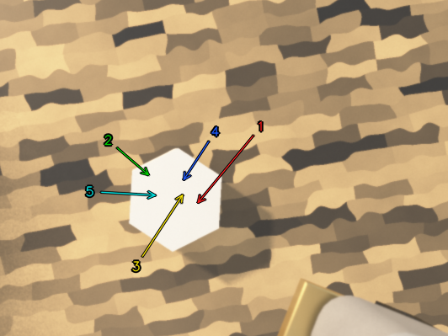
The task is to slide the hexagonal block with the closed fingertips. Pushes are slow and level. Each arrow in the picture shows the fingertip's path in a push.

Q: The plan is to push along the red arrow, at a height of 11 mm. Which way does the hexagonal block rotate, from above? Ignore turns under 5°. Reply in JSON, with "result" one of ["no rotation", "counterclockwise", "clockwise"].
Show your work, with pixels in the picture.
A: The push goes from (253, 135) to (198, 202).
In the picture, it goes mostly down.
The center of mass is at (173, 197).
The push's line passes right of the center of mass.
Pushing down, right of the center of mass, turns it clockwise.
Answer: {"result": "clockwise"}
